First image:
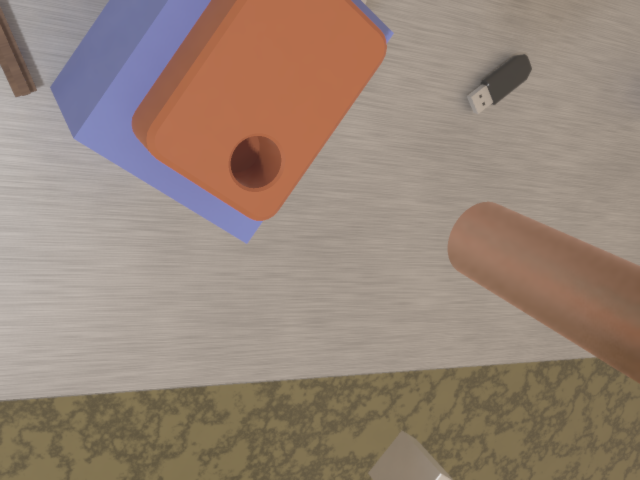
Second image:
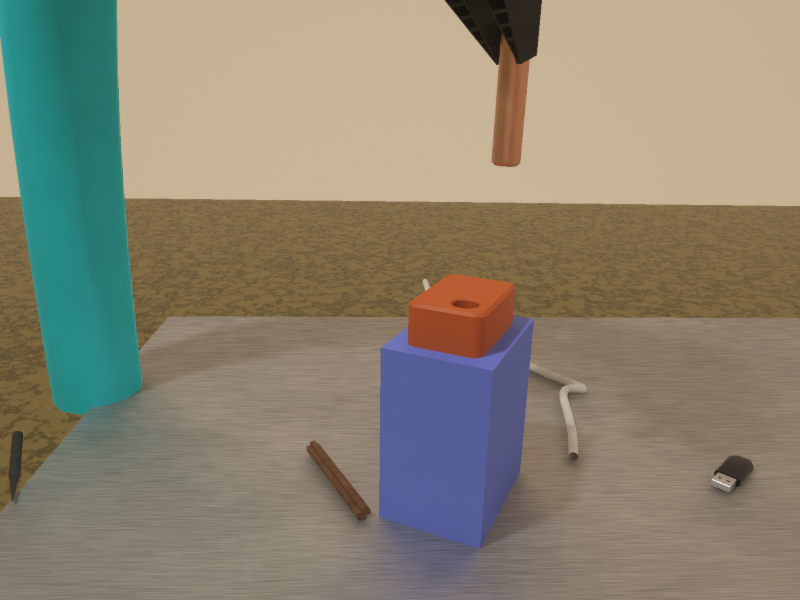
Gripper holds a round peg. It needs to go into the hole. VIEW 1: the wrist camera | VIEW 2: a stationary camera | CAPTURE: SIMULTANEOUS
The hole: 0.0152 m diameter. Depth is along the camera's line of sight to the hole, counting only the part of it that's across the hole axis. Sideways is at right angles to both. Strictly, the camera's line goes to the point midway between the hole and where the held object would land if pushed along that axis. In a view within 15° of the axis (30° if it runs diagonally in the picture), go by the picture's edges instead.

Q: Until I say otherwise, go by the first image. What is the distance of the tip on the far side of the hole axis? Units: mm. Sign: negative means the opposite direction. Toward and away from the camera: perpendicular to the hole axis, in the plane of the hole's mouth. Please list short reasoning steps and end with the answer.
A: The first image: tip at (474, 236), hole at (257, 163)
The second image: tip at (505, 165), hole at (465, 303)
Let g be the gap along the axis, d the offset away from the first image's camera, and s the offset downward in the first image
s ≈ -11.1 mm
In the first image it looks 42.4 mm out along the axis: 0.4 g + 0.91 d + 0.07 s = 42.4
In the second image it looks 72.7 mm out along the axis: 0.95 g - 0.08 d - 0.31 s = 72.7
Solving: g = 74.2 mm, d = 14.9 mm
=> 14.9

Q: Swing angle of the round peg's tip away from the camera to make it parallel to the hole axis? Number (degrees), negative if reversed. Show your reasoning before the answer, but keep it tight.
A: Tip at (474, 236)
30 mm back along its center line: (596, 300)
If it were straight, that would be at (595, 299)
The difference has a component of 1.5 px further from the camera
At about 4.05 px/mm, that's 1.5 / 4.05 = 0.4 mm
Its rear end leans asin(0.4 / 30) = 1° that way, so its tip points nearer to the camera
=> 1

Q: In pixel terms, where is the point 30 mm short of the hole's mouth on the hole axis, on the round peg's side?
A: (299, 191)

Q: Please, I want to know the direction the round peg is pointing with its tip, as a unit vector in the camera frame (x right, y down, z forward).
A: [-0.43, -0.33, 0.84]

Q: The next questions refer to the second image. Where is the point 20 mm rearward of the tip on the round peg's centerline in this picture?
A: (508, 125)

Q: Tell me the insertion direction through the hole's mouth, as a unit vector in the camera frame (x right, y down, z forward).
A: [-0.02, 0.95, 0.32]

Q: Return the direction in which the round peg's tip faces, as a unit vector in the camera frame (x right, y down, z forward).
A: [-0.03, 0.95, 0.32]

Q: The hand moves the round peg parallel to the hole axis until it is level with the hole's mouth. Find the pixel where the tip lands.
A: (495, 300)

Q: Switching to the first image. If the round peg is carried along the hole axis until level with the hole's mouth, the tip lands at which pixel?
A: (315, 152)

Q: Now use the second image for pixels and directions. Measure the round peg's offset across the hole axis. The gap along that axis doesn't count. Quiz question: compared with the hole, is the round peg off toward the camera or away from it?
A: Away from it

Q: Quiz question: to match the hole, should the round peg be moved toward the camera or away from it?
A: Toward it

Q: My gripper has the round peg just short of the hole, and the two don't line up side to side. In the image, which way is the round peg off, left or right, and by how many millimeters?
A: Right, 16.4 mm

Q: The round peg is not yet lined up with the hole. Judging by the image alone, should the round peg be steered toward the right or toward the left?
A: Toward the left
